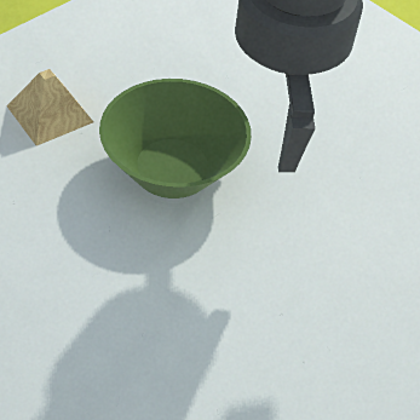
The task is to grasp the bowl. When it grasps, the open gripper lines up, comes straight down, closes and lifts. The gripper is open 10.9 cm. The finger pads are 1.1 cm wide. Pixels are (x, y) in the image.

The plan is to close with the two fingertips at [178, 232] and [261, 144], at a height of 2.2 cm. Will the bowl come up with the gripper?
No
